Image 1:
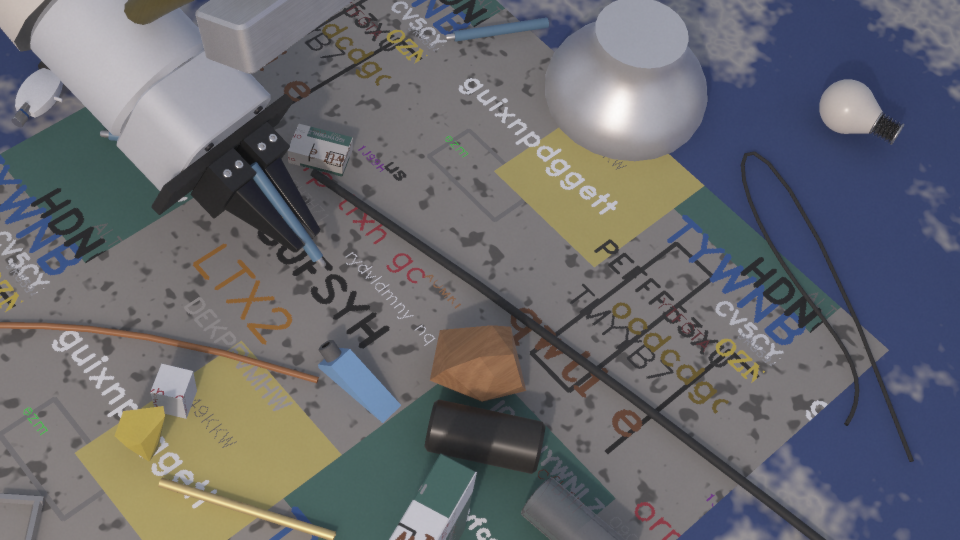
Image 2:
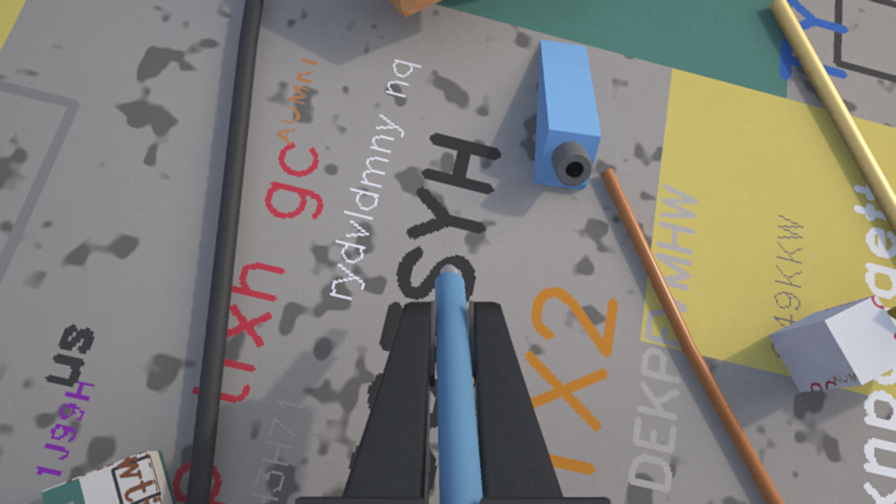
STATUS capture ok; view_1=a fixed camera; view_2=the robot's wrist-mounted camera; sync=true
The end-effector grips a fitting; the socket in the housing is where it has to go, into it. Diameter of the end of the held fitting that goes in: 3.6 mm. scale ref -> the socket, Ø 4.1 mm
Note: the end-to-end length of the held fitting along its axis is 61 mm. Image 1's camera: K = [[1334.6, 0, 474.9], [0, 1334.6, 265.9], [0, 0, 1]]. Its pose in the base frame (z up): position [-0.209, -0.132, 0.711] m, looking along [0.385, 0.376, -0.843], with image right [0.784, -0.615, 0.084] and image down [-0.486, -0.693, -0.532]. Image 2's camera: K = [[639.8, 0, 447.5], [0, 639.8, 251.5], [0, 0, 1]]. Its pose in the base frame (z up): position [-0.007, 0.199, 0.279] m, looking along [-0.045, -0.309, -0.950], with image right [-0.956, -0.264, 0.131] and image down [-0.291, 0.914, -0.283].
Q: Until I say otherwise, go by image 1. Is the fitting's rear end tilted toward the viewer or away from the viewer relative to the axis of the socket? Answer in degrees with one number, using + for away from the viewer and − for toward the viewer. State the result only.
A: 2
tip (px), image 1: (323, 266)
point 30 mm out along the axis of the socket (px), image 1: (291, 295)
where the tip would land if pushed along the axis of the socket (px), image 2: (445, 212)
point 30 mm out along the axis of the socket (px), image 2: (604, 232)
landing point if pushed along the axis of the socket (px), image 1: (351, 307)
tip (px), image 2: (448, 269)
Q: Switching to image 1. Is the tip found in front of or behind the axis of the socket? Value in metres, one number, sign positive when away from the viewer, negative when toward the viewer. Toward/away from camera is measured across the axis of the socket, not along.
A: 0.0247
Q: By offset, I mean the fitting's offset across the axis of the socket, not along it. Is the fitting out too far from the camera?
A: Yes
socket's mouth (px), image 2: (574, 170)
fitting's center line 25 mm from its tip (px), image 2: (453, 351)
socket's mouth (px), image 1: (325, 344)
